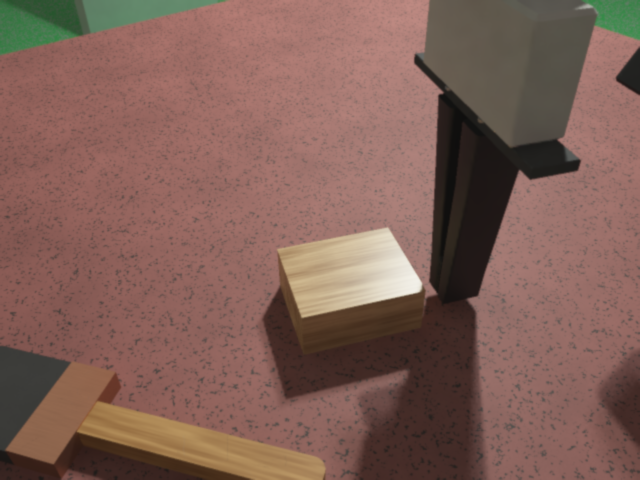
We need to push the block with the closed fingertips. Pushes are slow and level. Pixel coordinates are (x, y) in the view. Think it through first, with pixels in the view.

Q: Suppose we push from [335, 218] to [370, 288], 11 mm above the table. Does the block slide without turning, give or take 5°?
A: Center of mass: [348, 287]
Looking along the push, its line passes 14 mm left of the center of mass.
Pushing on the left turns it clockwise.
Answer: No.
